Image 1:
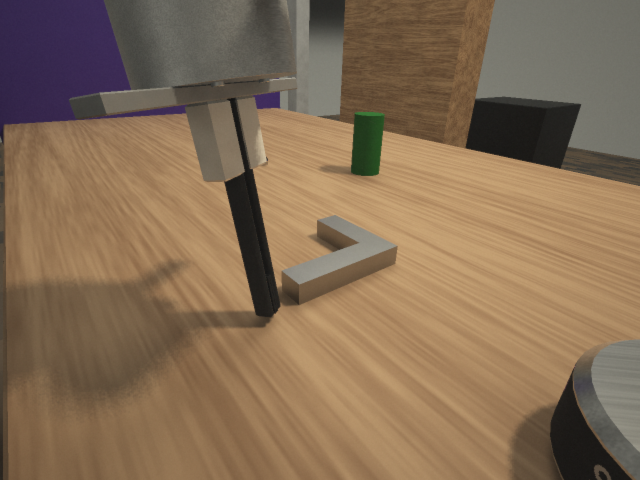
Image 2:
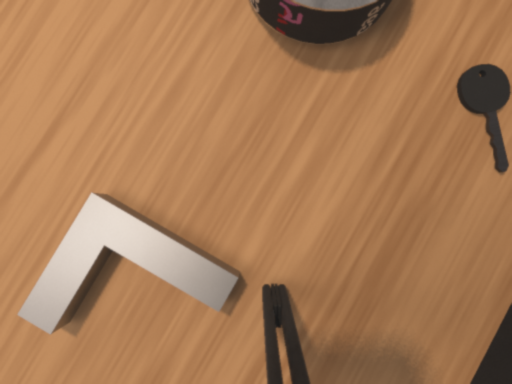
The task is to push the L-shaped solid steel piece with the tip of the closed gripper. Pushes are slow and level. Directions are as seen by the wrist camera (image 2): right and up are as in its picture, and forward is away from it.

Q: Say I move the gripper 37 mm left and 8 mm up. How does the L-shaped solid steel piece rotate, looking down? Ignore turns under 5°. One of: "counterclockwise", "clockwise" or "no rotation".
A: no rotation

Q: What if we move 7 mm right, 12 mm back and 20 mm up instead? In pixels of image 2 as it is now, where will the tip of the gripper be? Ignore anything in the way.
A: (290, 259)
